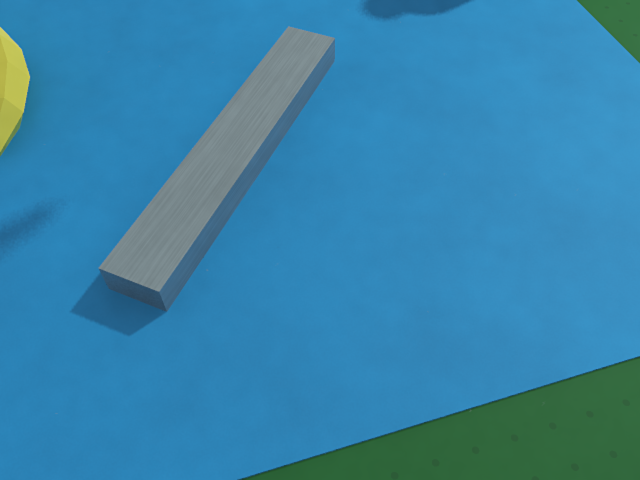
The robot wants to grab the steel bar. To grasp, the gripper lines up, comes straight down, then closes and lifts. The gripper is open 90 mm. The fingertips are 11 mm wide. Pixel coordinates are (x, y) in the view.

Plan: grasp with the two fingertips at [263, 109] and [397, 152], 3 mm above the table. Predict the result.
A finger hits the steel bar on the way in.
